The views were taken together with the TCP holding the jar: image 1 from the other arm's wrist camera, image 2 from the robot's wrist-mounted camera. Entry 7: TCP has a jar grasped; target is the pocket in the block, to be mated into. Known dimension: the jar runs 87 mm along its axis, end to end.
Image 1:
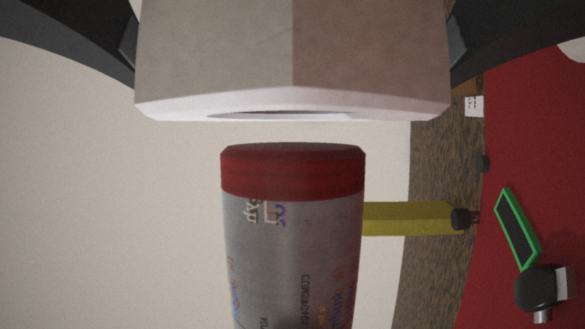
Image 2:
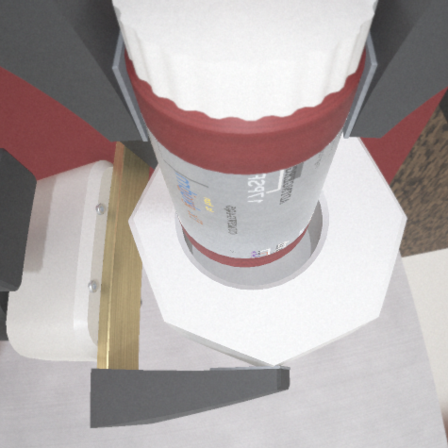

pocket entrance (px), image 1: (294, 116)
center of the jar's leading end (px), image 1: (292, 145)
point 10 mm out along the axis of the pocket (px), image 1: (294, 149)
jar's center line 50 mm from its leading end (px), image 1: (292, 294)
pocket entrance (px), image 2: (252, 214)
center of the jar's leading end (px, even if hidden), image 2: (244, 205)
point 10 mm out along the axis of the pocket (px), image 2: (252, 201)
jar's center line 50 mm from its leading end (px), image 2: (245, 111)
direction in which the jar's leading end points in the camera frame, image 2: [-0.01, 0.31, 0.95]
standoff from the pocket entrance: 8.7 mm
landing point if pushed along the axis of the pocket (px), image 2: (245, 215)
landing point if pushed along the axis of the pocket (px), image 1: (292, 115)

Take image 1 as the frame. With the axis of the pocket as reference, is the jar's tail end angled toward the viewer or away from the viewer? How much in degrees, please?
away, 1°

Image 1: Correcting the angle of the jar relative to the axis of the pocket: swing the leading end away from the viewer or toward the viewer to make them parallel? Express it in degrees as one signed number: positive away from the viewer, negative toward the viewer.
1

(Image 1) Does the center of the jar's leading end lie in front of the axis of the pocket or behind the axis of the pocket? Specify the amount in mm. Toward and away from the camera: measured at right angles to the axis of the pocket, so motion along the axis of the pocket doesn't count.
in front, 2.3 mm

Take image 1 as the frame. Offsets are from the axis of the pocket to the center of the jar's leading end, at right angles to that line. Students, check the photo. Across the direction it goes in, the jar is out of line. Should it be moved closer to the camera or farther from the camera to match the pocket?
Farther
